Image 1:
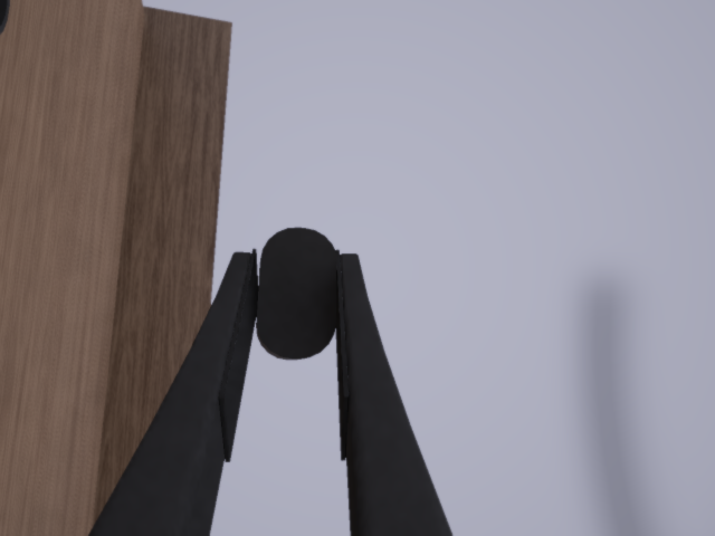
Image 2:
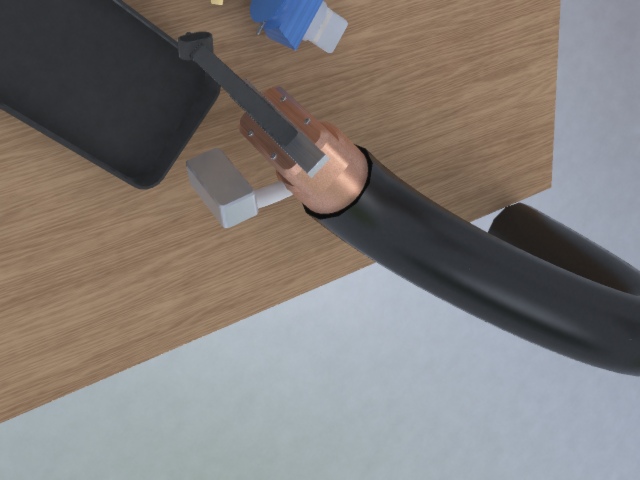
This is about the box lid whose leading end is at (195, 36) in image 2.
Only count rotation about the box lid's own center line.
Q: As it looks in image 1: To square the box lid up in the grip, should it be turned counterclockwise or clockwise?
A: Counterclockwise
